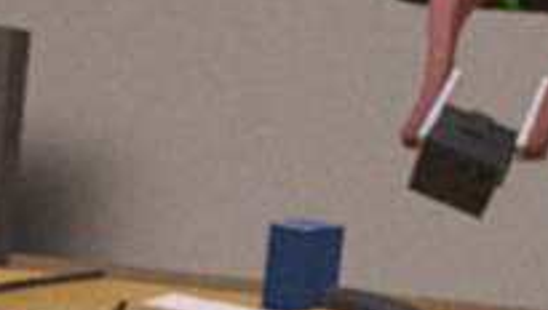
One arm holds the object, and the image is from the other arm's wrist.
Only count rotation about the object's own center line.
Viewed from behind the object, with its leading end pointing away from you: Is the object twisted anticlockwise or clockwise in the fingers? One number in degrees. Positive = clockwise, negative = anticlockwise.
-18.6
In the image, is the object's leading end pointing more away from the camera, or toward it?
toward
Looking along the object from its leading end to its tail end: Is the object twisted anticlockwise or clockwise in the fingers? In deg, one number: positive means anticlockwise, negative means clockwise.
-18.6
